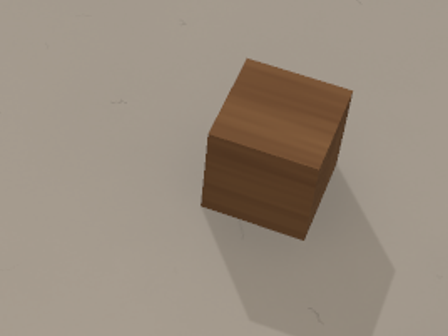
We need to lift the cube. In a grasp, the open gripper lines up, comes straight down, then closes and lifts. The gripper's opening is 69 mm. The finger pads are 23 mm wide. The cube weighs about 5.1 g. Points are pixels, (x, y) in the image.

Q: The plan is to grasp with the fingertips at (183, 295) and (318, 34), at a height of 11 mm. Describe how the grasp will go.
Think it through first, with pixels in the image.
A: Way in: clear.
The fingers overlap it by 9 mm from their tips.
Width at the pads: 20 mm
Once gripped, the pads press on it head-on.
Weight: about 5.1 g
Center of mass: (275, 149), 3 mm horizontally from the middle of where it's gripped
The pads can hold that.
Answer: It's held firmly, and lifts cleanly.
